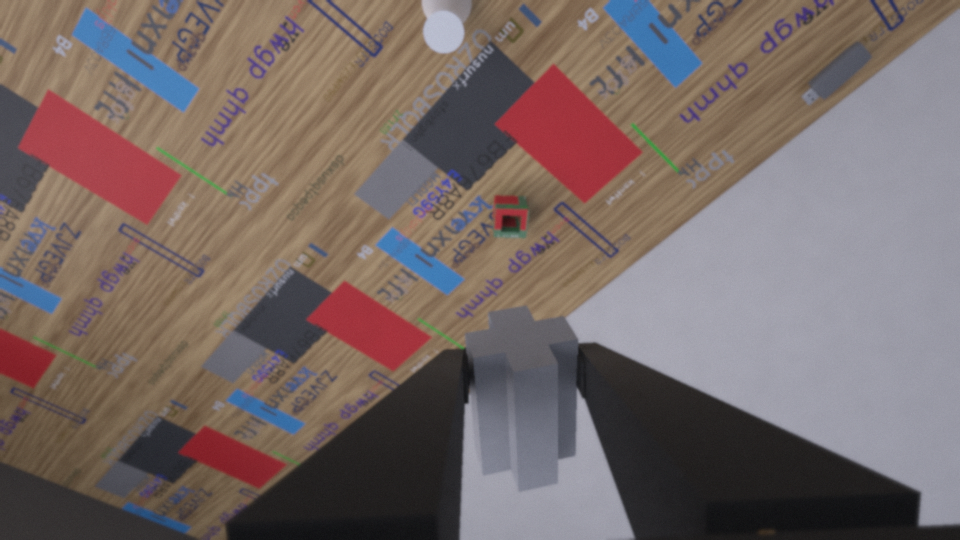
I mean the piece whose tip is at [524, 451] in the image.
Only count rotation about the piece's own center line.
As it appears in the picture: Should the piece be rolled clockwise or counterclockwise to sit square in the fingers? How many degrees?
11 deg clockwise
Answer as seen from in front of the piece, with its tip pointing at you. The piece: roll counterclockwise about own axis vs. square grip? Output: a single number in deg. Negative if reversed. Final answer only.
-11
